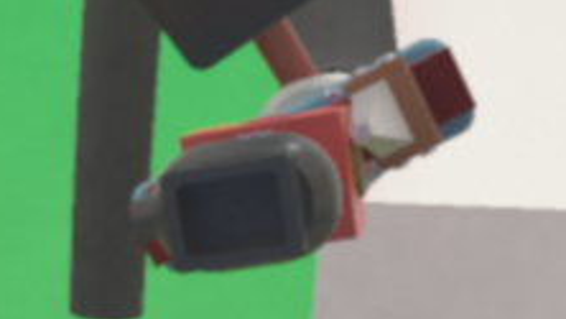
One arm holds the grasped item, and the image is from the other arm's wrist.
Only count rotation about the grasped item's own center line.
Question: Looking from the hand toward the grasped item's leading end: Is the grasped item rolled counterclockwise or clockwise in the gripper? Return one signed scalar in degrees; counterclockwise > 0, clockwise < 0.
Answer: 18
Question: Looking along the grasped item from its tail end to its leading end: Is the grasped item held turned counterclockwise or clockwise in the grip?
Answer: counterclockwise
